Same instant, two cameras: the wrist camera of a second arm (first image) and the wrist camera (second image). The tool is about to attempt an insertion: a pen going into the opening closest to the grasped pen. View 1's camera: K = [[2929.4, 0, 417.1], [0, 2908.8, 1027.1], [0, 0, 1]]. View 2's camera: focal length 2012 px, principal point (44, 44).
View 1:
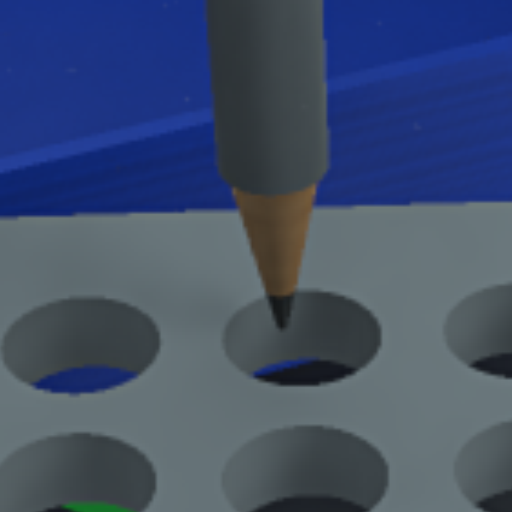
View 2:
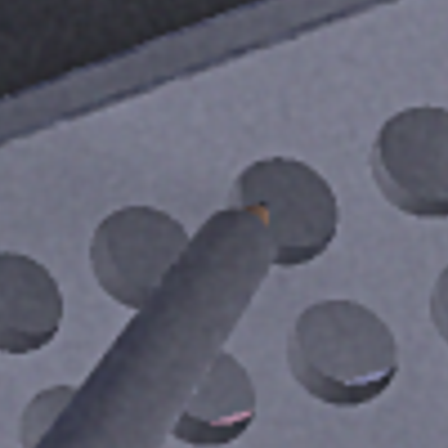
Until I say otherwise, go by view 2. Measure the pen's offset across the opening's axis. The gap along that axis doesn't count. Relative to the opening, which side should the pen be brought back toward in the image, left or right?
Right

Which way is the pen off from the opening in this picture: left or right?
left

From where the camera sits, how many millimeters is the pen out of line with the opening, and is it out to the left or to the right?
2.1 mm, to the left
